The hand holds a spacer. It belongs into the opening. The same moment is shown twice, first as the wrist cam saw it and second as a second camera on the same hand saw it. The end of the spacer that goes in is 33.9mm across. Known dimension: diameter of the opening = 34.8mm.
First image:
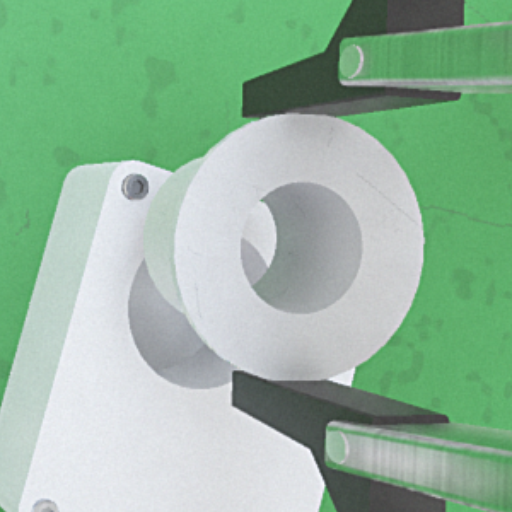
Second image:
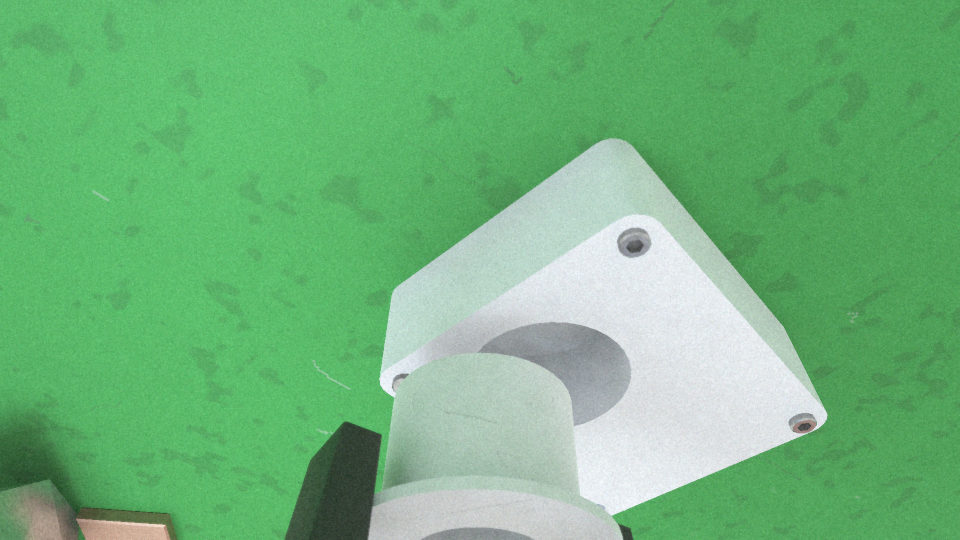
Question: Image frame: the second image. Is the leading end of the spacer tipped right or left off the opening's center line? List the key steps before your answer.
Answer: Leading end at [482, 408]
20 mm back along its center line: [480, 508]
If it were straight, that would be at [483, 504]
The difference has a component of 3.5 px left
At about 5.92 px/mm, that's 3.5 / 5.92 = 0.6 mm
Its rear end leans asin(0.6 / 20) = 2° that way, so its leading end points right
Answer: Right
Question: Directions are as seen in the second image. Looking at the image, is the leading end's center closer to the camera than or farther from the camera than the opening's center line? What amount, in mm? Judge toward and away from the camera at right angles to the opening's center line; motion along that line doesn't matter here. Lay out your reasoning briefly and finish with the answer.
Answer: The second image: leading end at [482, 408], opening at [548, 380]
The first image: leading end at [224, 238], opening at [203, 307]
Let g be the gap along the axis, d the offset away from the second image's camera, and s the offset to the right in the second image
s ≈ -13.4 mm
In the second image it looks 4.1 mm out along the axis: 0.77 g + 0.64 d + 0.04 s = 4.1
In the first image it looks 1.1 mm out along the axis: 0.5 g - 0.57 d + 0.65 s = 1.1
Solving: g = 11.8 mm, d = -6.9 mm
Answer: 6.9 mm closer
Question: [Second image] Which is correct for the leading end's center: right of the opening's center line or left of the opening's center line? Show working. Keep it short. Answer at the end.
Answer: Leading end at [482, 408], opening at [548, 380]
Gap along the axis ≈ 11.9 mm
Pushed straight in, it lands at [482, 361]
Its miss has a component of 64.7 px left
Scale that way ≈ 4.81 px/mm
Offset = 64.7 / 4.81 = 13.5 mm
Answer: Left
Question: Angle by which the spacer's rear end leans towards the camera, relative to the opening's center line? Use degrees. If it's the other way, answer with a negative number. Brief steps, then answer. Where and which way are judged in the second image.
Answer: If it were straight, the spacer would be seen about 52° from end-on
It's seen about 56° from end-on
Its rear end leans 56 - 52 = 4° farther from the camera, so its leading end points closer to the camera
Answer: -4
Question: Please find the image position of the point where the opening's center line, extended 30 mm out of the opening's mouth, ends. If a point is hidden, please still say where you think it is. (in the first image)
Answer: [288, 325]
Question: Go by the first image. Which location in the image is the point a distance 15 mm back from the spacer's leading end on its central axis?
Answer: [262, 243]
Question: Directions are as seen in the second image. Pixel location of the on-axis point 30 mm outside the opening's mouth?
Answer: [562, 512]
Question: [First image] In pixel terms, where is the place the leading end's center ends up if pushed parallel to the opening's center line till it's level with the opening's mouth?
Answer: [194, 236]
